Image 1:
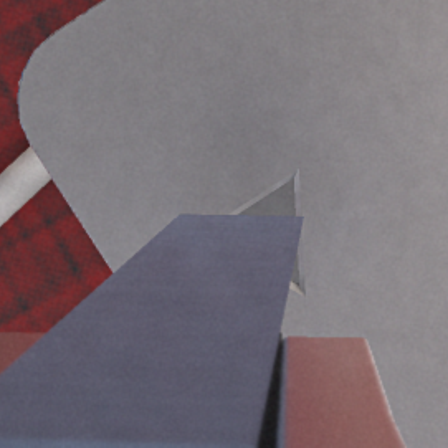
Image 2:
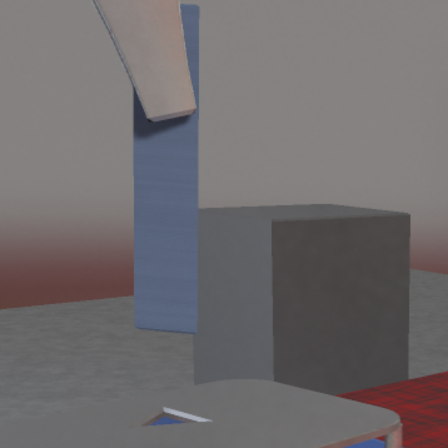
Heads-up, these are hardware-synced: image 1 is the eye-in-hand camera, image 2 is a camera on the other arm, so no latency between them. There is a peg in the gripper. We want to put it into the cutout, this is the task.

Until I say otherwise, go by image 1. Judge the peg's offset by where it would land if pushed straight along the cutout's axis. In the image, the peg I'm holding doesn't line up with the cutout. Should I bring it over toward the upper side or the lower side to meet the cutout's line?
lower
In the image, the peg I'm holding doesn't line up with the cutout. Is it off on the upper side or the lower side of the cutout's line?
upper
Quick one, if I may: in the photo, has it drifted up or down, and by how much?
Up, 2.7 mm
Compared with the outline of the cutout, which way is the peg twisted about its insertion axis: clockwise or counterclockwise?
It's twisted clockwise.
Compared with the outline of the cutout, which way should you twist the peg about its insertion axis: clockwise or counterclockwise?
Twist it counterclockwise.
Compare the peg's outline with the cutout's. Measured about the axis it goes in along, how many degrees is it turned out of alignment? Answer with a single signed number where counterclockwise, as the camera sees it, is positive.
-33.6 degrees
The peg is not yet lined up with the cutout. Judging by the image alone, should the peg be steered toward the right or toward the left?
Toward the right
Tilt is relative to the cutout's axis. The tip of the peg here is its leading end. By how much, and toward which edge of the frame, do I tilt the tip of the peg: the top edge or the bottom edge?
2.2° toward the top edge
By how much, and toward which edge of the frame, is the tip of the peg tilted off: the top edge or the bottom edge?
2.2° toward the bottom edge
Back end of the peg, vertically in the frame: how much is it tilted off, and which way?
2.2°, up
